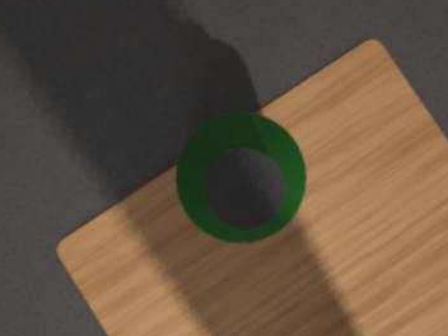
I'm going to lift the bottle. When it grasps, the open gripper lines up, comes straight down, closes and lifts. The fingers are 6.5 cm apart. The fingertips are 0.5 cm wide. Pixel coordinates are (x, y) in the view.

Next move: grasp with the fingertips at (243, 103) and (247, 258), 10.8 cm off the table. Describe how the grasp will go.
It's held firmly, and lifts cleanly.
